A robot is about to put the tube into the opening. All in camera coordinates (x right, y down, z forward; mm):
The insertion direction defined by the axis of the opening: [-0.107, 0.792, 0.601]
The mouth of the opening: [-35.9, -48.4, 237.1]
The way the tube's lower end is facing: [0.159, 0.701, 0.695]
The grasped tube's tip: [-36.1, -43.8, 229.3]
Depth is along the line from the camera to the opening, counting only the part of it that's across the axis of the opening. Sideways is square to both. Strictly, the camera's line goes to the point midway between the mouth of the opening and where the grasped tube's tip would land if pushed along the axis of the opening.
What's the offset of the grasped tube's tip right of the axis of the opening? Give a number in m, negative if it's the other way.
-0.001
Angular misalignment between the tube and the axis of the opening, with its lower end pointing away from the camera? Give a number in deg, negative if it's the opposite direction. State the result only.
+6
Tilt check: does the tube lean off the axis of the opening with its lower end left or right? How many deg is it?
right, 16°
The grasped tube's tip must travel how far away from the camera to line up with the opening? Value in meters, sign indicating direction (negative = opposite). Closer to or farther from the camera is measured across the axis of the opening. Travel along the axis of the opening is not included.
+0.009
